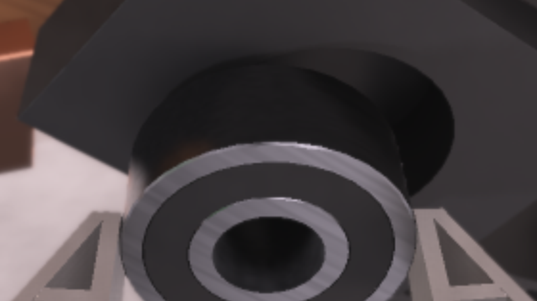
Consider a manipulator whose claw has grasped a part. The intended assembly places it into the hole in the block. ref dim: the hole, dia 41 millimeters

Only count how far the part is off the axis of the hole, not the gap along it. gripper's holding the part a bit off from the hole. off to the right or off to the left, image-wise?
to the left
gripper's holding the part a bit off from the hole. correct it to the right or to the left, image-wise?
to the right
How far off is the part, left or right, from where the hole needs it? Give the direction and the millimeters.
8.9 mm left
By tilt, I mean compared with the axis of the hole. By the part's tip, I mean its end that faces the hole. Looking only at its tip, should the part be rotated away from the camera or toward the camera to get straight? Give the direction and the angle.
Toward the camera, 9°
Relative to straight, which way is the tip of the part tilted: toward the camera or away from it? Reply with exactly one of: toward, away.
away
